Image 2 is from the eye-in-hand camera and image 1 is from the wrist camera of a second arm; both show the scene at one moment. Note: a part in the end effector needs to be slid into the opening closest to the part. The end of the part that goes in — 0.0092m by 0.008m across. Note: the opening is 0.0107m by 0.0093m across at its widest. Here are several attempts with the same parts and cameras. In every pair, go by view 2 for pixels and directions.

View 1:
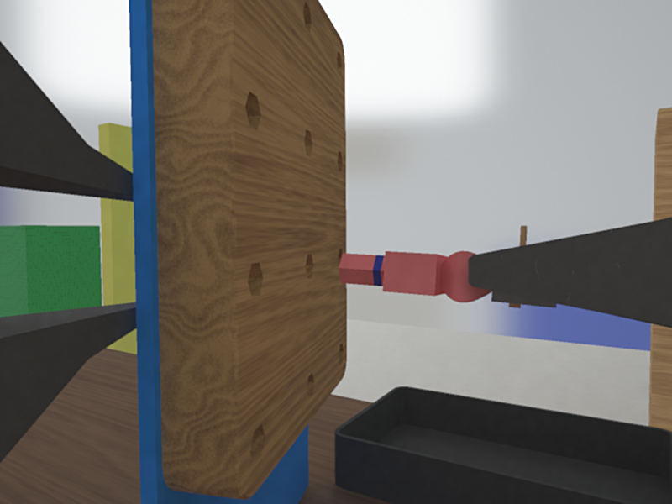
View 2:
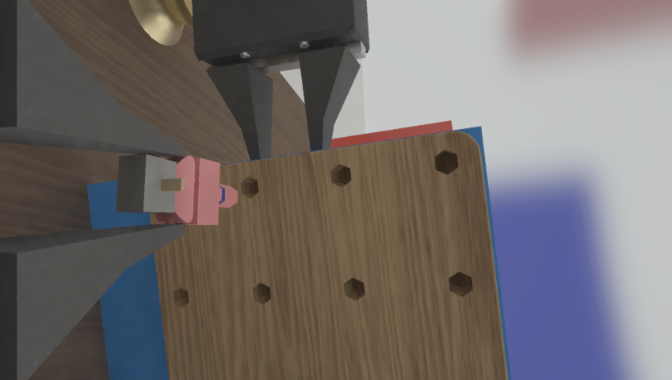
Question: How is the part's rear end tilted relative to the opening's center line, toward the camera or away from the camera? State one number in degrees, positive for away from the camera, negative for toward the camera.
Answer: 2.9
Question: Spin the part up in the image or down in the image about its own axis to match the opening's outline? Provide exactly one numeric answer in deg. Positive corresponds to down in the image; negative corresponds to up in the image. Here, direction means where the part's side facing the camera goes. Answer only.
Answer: -5.0
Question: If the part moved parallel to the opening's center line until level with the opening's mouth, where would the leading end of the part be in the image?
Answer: (256, 194)
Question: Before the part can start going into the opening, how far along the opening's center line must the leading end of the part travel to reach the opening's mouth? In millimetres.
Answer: 24.0 mm

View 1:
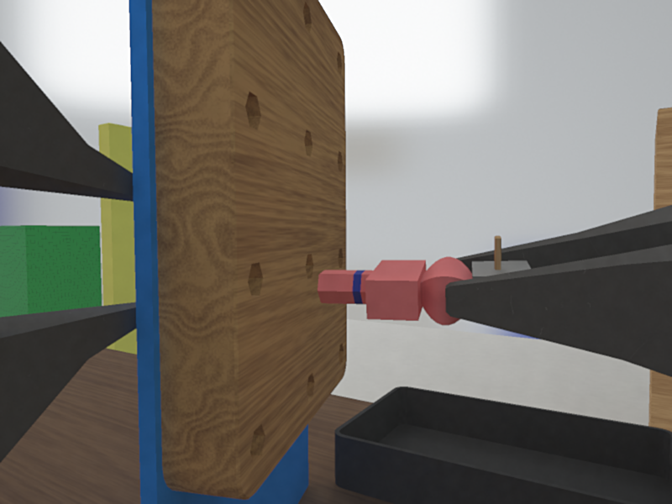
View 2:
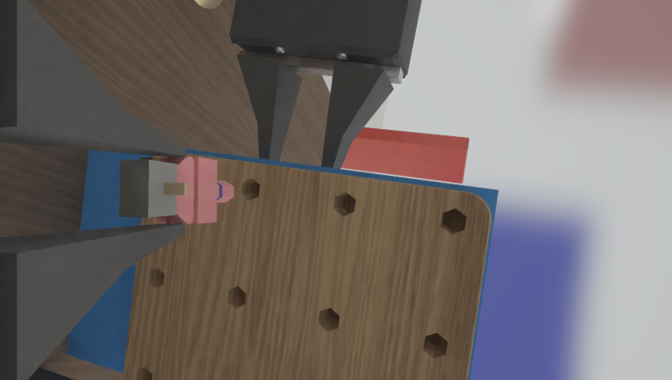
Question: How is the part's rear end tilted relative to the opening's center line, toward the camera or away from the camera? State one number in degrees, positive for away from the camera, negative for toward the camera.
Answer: -0.7
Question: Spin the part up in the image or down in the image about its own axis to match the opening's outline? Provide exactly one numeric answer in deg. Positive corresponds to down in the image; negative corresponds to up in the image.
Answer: 8.1
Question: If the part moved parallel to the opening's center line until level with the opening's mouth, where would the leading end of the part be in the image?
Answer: (247, 191)
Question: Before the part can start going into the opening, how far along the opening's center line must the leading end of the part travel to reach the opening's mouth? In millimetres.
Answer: 18.5 mm

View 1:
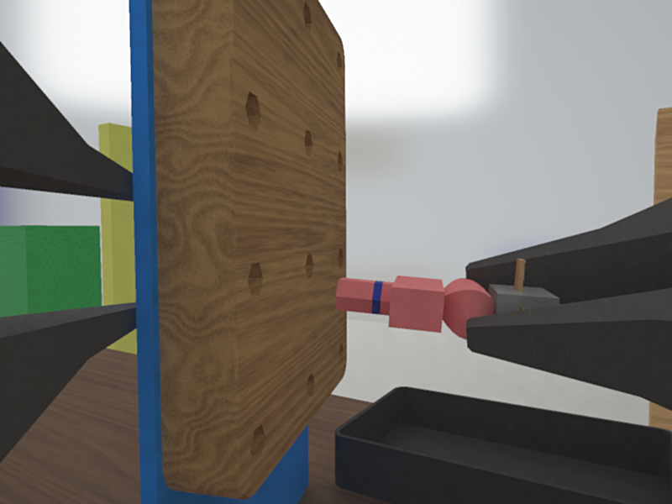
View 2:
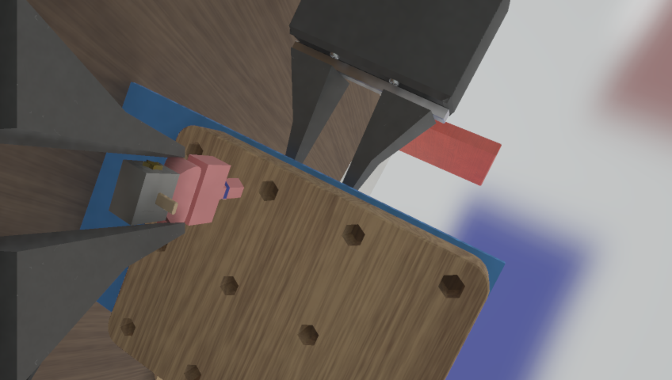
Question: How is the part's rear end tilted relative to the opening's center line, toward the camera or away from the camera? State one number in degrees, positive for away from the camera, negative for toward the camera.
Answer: 5.7
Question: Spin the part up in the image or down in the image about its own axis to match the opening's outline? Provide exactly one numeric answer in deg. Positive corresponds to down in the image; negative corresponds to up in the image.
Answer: 1.1
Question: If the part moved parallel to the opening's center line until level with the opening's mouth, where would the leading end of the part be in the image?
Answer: (262, 188)
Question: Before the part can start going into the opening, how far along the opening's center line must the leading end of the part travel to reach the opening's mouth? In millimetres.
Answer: 23.3 mm

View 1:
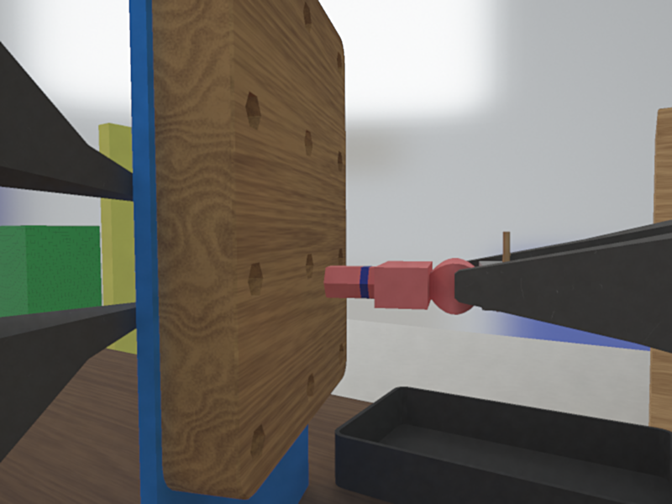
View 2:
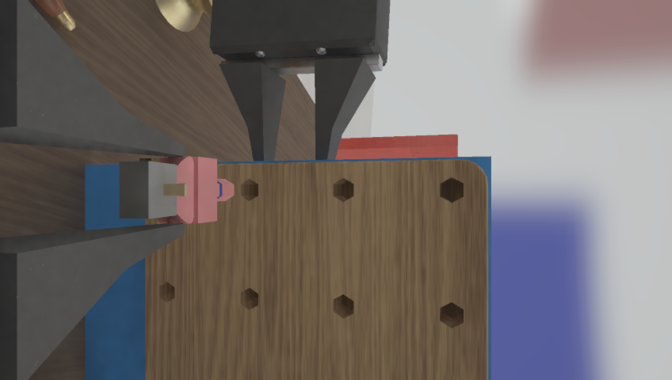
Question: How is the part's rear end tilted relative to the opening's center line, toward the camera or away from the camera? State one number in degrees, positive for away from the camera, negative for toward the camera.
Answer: 0.0
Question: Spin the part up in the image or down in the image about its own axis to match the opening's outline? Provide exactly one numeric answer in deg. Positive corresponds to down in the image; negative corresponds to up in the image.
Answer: 0.0
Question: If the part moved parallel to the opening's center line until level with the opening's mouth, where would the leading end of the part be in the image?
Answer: (249, 190)
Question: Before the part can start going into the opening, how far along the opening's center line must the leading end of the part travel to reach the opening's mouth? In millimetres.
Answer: 20.5 mm
